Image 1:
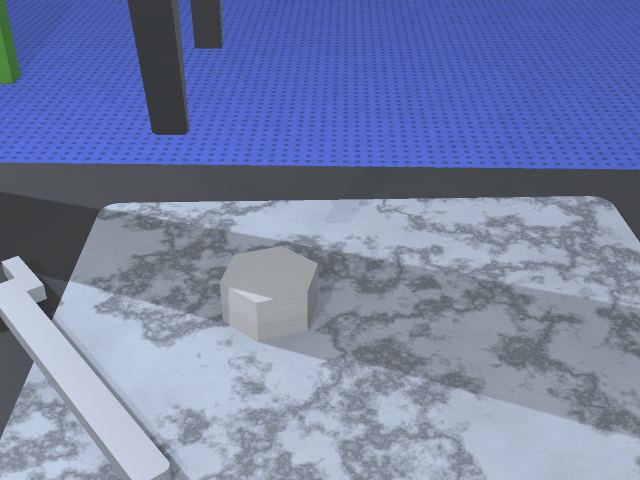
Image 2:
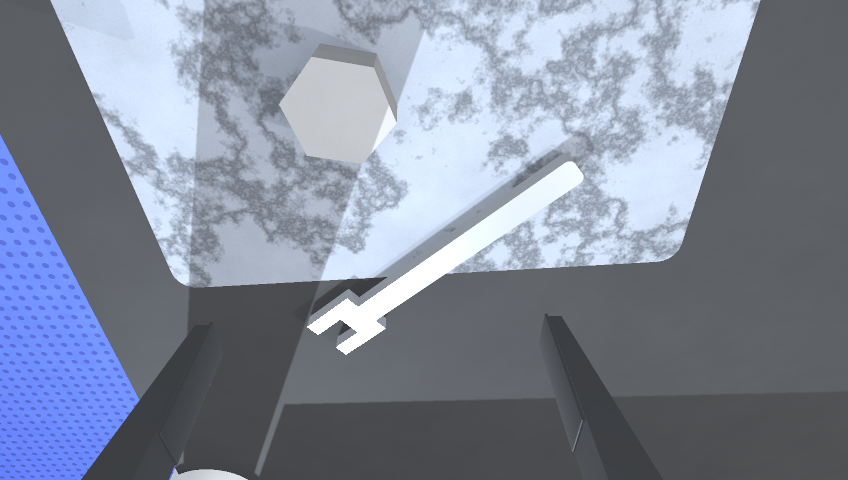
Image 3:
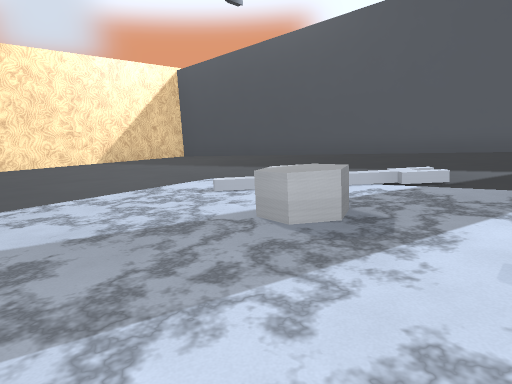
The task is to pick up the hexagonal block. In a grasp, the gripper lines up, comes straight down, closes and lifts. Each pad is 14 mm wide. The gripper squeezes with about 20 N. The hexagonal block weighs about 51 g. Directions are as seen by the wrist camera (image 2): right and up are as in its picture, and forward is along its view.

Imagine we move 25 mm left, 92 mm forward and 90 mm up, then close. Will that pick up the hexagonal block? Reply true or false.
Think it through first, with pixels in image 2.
Open fingertips: (247, 121) and (447, 119)
Their height above the table: 18 mm
Way in: clear.
The fingers overlap it by 9 mm from their tips.
Width at the pads: 53 mm
Once gripped, the pads press on it about 10° from head-on.
Weight: about 51 g
Center of mass: (341, 104), 7 mm horizontally from the middle of where it's gripped
The pads can hold that.
Answer: true

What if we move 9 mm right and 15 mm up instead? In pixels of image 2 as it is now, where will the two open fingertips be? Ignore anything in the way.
(247, 289) and (569, 282)

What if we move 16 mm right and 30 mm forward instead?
(296, 321) and (564, 314)

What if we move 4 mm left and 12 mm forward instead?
(221, 330) and (520, 322)

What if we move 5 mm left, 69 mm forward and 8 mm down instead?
(273, 324) and (493, 318)

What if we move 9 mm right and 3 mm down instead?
(247, 347) and (569, 338)

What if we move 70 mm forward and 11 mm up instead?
(284, 282) and (503, 277)

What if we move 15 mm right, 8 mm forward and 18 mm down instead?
(275, 386) and (581, 377)
